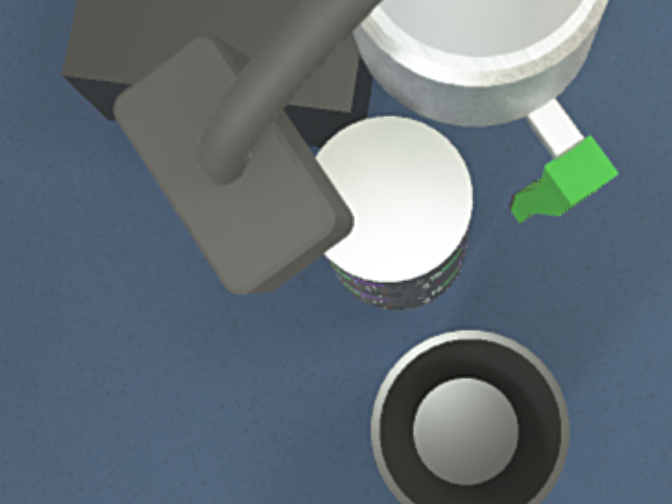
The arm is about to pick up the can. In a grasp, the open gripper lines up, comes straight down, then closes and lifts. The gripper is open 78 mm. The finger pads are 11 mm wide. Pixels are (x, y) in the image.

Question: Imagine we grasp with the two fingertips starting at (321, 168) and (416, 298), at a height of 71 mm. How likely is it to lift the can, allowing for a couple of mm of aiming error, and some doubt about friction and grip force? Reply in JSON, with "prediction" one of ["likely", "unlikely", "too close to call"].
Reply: {"prediction": "likely"}
